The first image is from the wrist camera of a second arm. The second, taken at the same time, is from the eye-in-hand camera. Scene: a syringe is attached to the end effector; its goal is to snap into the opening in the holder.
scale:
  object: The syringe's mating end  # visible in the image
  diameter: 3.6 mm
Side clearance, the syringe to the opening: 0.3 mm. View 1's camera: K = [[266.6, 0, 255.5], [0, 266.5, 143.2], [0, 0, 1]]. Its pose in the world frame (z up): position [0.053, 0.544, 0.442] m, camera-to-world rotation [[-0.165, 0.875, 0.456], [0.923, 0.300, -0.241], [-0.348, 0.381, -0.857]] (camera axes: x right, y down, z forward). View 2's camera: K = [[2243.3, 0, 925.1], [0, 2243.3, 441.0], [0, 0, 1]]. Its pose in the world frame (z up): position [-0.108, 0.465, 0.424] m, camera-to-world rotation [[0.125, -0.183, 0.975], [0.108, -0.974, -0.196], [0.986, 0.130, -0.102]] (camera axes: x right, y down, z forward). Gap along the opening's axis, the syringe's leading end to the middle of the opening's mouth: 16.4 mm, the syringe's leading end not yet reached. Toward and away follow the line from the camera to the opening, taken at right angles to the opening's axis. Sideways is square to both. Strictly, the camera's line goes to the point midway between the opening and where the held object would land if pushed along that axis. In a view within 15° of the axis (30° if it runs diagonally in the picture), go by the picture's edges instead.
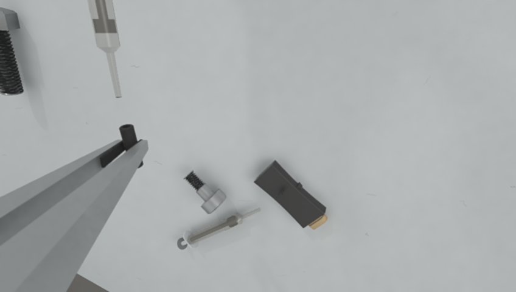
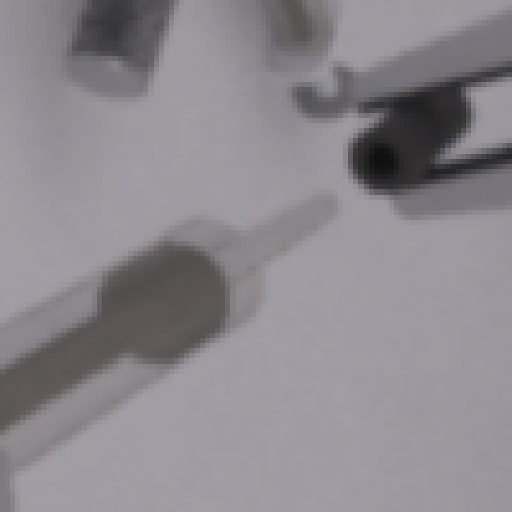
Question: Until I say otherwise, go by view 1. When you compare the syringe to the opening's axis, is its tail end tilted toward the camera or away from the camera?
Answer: Away
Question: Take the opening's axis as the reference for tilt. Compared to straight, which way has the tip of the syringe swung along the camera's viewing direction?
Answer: Toward the camera
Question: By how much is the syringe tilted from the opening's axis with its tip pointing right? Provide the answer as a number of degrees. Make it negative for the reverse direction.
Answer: -4
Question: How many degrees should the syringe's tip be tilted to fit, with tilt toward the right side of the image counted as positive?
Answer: 4°
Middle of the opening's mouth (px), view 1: (126, 126)
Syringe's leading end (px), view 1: (118, 97)
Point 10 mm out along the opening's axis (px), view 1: (121, 109)
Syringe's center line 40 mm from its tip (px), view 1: (102, 11)
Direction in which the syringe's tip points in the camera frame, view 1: [-0.01, 0.92, 0.39]
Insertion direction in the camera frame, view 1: [0.01, 0.88, 0.48]
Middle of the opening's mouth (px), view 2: (380, 162)
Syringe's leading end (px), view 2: (326, 205)
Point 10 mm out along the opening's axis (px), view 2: (352, 184)
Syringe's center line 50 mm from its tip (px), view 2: (67, 360)
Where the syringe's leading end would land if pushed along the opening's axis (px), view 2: (373, 167)
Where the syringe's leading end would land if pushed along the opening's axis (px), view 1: (126, 125)
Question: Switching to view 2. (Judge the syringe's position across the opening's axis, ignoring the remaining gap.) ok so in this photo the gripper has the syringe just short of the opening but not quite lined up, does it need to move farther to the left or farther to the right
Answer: farther to the right
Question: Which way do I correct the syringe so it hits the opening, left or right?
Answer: right
